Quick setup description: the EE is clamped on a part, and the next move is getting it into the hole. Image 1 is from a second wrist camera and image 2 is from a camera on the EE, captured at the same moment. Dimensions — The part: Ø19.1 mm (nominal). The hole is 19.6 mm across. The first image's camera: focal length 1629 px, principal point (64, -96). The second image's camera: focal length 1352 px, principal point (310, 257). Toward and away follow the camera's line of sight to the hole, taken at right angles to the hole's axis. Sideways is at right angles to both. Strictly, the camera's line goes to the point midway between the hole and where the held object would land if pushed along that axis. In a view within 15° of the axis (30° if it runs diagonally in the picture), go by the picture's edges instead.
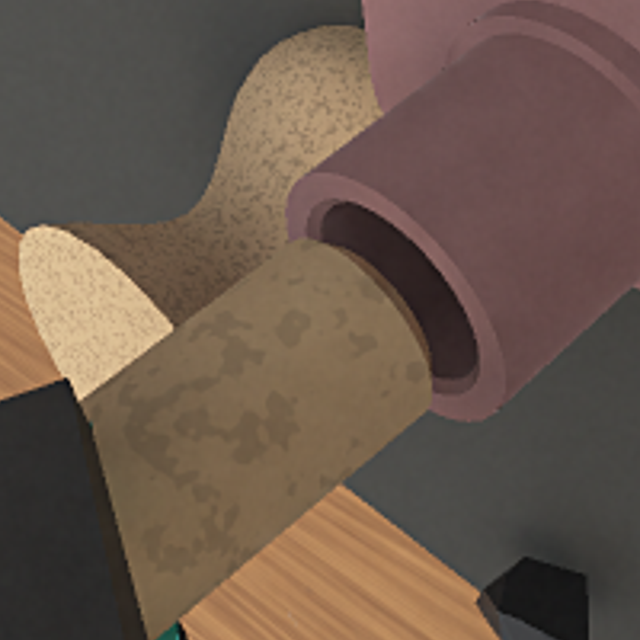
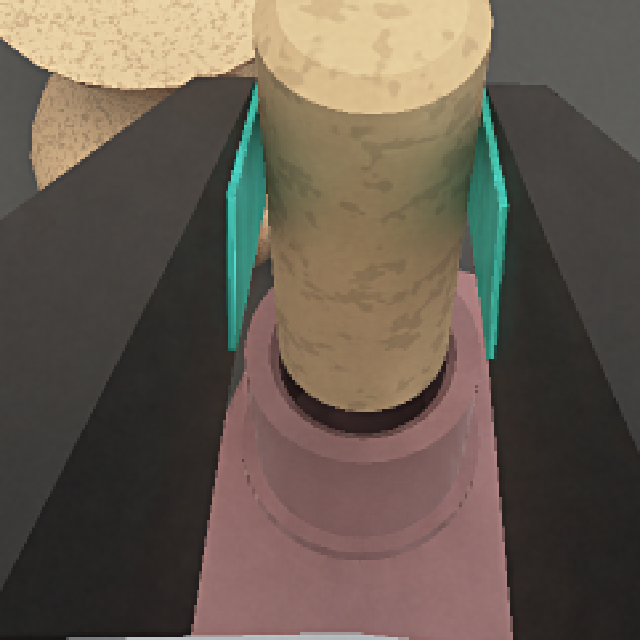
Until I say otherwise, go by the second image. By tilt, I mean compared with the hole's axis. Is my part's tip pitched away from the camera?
No.
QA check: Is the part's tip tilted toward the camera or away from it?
The tip is tilted 2° toward the camera.
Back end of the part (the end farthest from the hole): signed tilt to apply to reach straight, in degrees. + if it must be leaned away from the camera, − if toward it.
-2°
